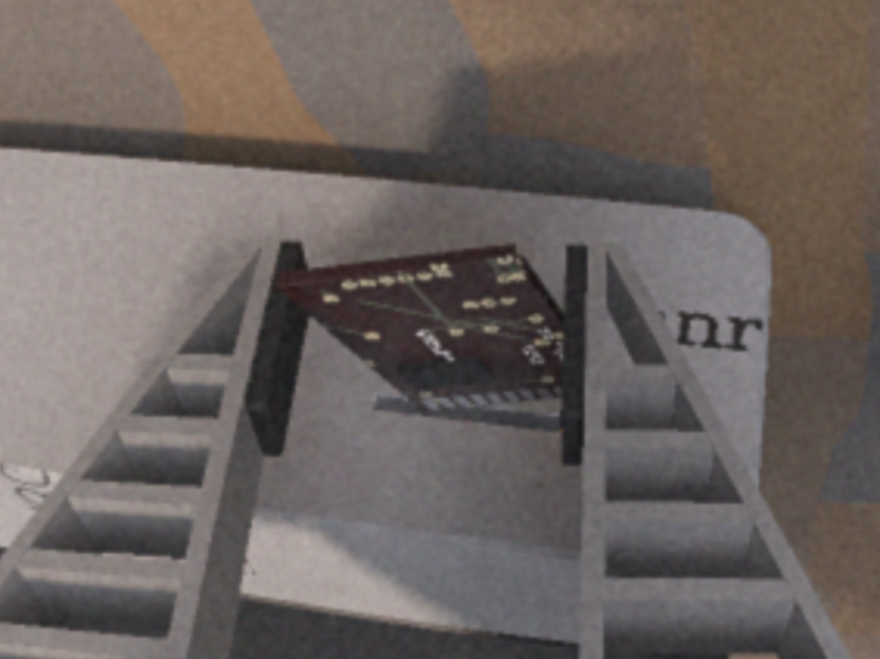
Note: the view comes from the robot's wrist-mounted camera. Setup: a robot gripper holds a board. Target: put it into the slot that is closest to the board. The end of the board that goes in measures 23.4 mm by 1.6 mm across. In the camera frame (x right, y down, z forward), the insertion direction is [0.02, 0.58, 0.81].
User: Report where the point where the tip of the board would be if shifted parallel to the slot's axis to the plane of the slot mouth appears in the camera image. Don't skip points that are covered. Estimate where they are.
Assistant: (519, 437)

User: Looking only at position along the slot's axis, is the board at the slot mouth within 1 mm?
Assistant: No

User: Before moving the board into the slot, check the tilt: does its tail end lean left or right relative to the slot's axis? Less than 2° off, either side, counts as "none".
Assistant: Left

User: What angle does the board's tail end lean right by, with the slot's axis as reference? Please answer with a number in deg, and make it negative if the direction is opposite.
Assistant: -16

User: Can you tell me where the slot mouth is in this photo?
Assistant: (466, 412)

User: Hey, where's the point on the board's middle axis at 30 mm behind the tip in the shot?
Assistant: (422, 298)

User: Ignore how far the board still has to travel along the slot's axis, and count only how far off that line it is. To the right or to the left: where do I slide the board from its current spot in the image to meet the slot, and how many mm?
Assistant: To the left, 6.1 mm

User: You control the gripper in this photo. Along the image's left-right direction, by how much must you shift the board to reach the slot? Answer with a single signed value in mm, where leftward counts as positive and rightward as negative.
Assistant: +6.1 mm

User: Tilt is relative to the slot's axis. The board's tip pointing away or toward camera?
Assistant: away

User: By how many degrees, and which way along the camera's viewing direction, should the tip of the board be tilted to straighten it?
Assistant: 9° toward the camera

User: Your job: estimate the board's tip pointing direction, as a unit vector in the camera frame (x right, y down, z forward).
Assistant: [0.27, 0.39, 0.88]

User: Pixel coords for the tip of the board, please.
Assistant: (515, 396)

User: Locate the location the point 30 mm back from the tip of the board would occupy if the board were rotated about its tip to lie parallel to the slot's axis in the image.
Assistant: (499, 240)

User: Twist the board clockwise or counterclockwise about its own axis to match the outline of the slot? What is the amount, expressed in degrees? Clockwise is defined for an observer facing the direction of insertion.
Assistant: Clockwise, 6°

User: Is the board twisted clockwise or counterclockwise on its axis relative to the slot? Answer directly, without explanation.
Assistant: Counterclockwise

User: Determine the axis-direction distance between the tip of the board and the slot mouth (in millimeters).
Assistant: 10.2 mm

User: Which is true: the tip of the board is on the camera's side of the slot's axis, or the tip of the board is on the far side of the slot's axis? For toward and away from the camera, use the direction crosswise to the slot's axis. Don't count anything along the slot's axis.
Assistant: Camera's side

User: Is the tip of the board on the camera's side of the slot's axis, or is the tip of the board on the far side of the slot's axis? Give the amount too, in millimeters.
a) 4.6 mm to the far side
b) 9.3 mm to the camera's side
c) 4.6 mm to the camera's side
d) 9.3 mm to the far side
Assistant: c
